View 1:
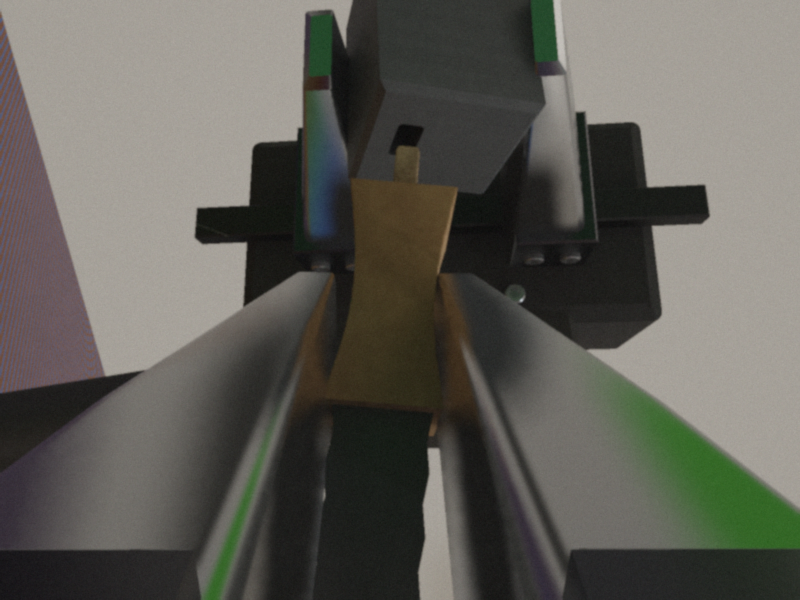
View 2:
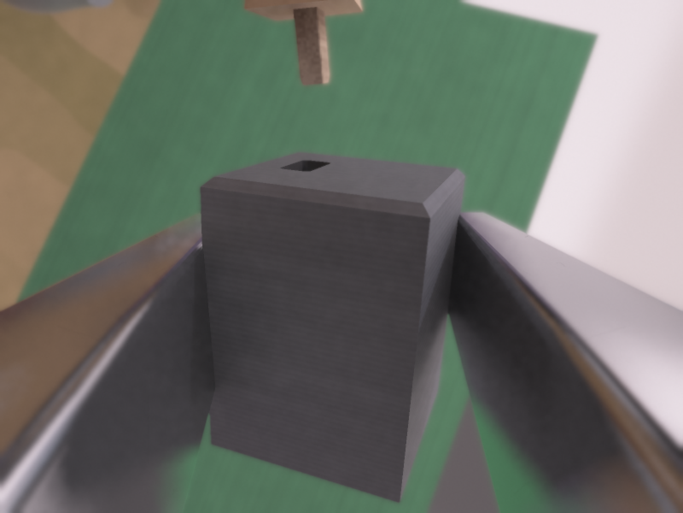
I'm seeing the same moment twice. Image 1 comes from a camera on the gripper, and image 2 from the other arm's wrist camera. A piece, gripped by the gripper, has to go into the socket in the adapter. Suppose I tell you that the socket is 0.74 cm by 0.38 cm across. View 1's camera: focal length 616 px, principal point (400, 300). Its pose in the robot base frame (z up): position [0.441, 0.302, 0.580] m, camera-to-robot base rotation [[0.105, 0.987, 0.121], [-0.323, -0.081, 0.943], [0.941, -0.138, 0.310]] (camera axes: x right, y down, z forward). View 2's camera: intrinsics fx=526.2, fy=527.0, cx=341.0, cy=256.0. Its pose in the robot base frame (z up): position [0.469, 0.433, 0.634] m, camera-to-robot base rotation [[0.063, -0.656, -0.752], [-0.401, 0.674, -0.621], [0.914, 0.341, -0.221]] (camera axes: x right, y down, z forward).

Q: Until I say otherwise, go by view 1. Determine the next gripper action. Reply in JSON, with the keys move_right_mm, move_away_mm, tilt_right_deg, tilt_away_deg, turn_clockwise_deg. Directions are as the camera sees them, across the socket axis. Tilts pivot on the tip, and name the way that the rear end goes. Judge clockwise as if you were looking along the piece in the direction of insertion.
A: {"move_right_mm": -0.1, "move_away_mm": 8.1, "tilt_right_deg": 7, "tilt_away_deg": 0, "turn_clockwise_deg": 14}
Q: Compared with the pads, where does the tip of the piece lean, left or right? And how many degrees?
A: Right, 4.9 deg
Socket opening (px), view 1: (405, 141)
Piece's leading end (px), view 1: (407, 159)
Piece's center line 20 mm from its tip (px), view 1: (394, 303)
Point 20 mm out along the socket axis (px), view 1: (412, 264)
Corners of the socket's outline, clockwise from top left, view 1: (399, 123), (425, 126), (411, 157), (387, 154)
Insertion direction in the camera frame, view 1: [-0.04, -0.92, 0.38]
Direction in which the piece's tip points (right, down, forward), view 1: [0.08, -0.92, 0.37]
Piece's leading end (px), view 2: (316, 84)
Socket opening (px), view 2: (306, 165)
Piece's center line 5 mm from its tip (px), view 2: (312, 42)
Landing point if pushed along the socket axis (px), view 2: (314, 155)
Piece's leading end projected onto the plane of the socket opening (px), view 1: (404, 103)
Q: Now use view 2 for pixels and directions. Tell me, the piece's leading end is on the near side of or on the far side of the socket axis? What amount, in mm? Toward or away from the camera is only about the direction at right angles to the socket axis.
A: Far side, 8.1 mm
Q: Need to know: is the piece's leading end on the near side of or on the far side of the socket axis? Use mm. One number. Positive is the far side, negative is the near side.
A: 8.1
